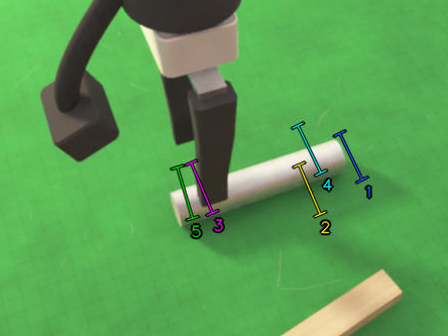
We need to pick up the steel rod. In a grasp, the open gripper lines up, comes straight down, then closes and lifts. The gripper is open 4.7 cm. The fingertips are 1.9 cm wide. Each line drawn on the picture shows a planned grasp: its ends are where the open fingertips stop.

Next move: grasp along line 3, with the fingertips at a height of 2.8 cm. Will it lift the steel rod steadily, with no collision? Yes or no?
No
